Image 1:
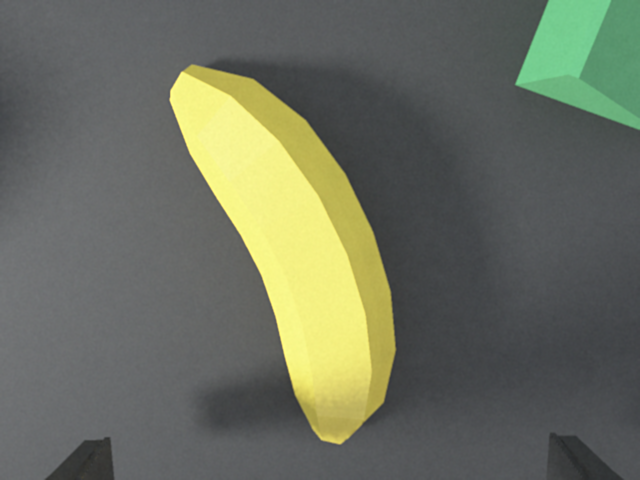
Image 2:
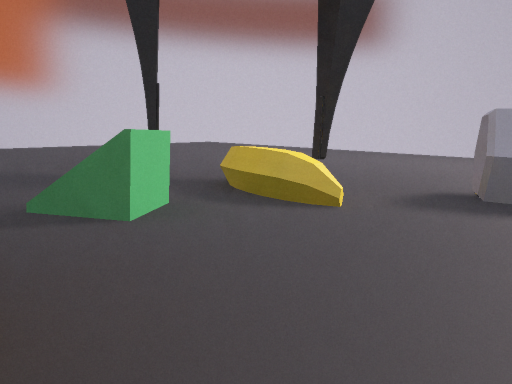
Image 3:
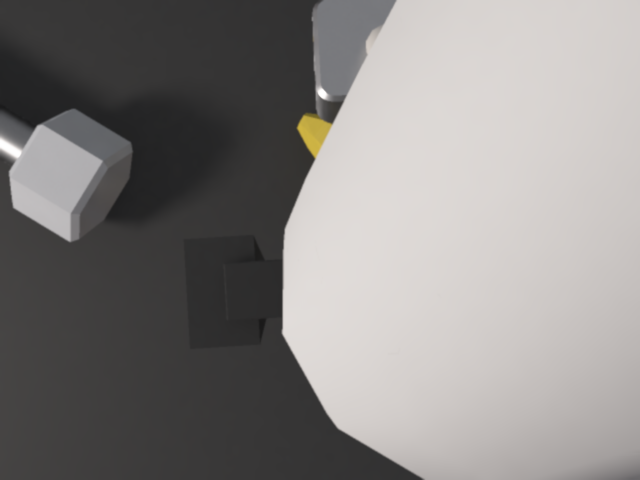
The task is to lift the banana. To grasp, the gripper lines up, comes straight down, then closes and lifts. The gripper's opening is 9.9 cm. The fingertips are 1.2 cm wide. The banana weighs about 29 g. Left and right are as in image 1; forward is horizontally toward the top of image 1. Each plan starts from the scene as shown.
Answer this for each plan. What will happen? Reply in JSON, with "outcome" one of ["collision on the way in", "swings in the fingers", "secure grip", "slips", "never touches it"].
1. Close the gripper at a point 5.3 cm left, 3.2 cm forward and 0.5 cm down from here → {"outcome": "collision on the way in"}
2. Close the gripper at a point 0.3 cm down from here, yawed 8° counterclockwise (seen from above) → {"outcome": "slips"}
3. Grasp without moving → {"outcome": "never touches it"}
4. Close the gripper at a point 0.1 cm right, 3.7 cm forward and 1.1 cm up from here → {"outcome": "never touches it"}
